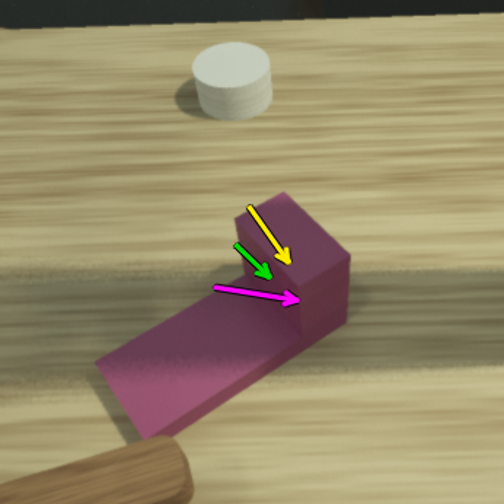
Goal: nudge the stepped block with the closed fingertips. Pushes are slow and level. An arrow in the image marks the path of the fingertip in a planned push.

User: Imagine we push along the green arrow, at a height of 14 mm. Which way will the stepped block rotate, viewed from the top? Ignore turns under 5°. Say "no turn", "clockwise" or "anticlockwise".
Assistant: clockwise
